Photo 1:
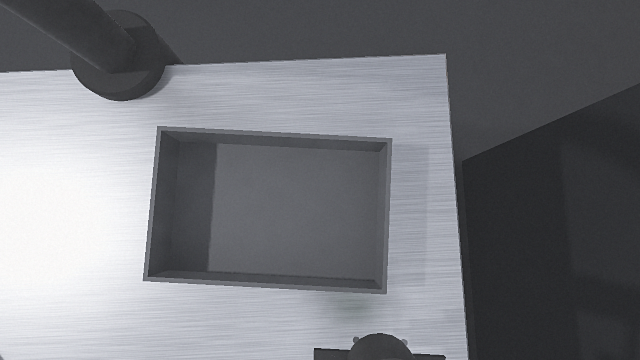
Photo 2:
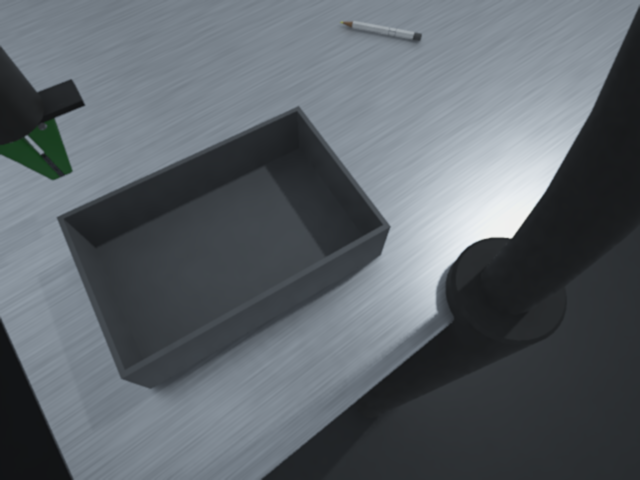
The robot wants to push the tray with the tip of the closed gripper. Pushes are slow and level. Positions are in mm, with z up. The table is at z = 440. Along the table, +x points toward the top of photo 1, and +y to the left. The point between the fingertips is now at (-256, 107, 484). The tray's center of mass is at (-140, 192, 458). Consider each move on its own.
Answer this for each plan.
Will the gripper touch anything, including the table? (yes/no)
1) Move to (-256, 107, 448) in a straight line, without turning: no
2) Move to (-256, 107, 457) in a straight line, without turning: no
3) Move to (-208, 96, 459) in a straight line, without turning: yes
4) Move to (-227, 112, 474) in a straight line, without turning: no
